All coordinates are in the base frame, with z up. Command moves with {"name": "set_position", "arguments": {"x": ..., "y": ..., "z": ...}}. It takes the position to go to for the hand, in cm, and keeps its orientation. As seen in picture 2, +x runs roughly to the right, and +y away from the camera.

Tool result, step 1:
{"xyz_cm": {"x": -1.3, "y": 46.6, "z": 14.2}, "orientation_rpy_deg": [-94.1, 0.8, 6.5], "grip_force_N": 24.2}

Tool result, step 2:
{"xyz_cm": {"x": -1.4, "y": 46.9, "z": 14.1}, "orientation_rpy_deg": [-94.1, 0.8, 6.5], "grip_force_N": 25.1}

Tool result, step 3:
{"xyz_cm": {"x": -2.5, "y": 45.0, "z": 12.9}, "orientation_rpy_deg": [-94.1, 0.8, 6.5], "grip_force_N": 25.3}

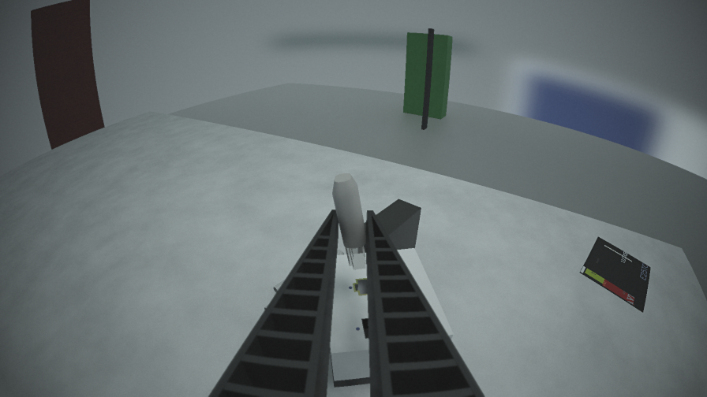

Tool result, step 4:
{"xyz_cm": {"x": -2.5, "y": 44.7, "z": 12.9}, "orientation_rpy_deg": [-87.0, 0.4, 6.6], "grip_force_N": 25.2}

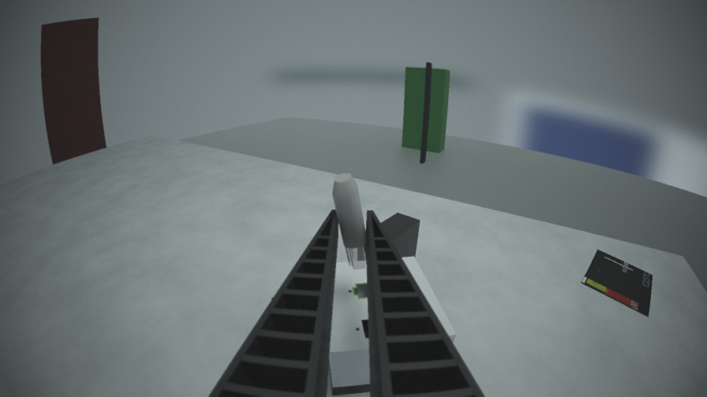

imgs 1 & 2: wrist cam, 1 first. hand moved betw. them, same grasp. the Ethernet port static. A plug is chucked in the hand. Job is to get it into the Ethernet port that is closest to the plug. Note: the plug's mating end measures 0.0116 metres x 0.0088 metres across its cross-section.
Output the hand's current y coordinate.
44.7 cm
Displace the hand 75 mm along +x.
{"name": "set_position", "arguments": {"x": 5.0, "y": 44.7, "z": 12.9}}
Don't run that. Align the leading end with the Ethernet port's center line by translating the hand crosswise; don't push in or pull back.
{"name": "set_position", "arguments": {"x": -2.2, "y": 45.1, "z": 12.9}}
